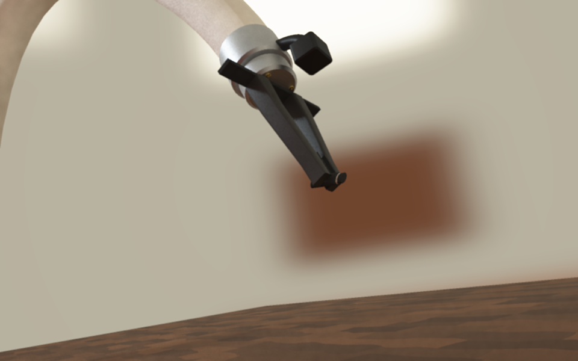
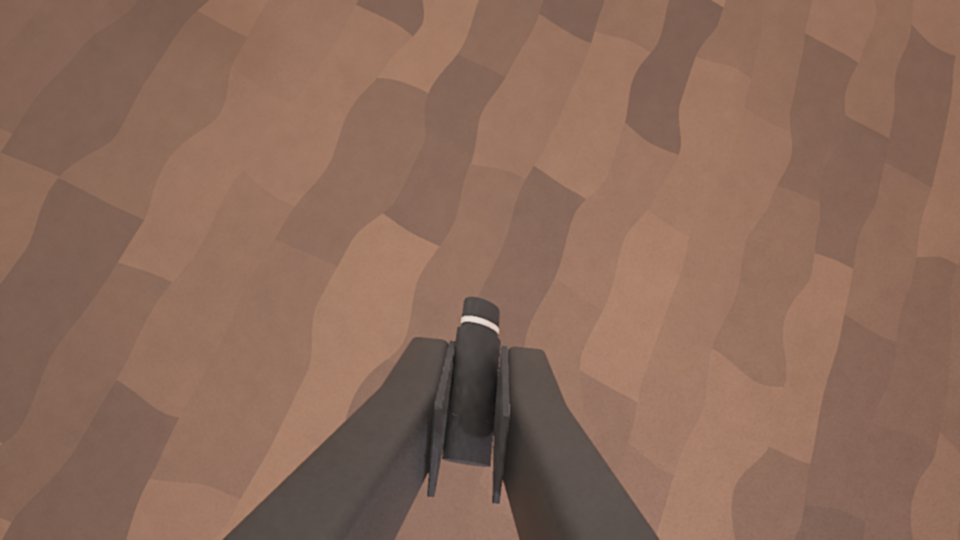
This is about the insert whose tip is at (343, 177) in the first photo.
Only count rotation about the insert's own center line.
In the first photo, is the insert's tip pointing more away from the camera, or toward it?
Toward
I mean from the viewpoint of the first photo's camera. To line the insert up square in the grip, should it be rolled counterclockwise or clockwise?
Counterclockwise
